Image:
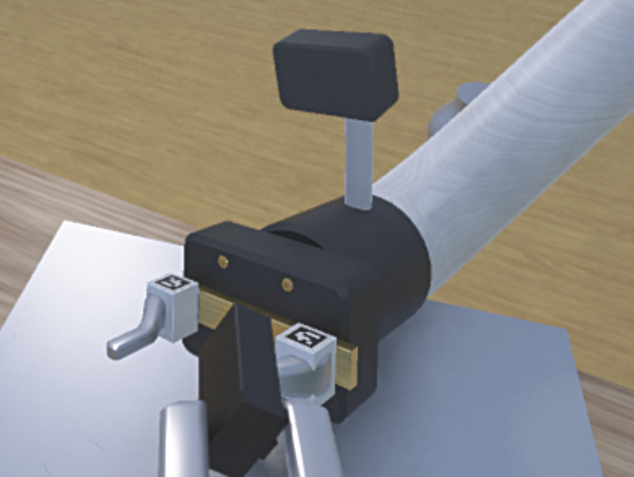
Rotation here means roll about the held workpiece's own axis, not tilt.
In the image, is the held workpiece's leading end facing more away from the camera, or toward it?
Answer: Away
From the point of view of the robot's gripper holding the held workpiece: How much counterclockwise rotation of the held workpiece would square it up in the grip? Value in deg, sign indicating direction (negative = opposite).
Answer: 28.4
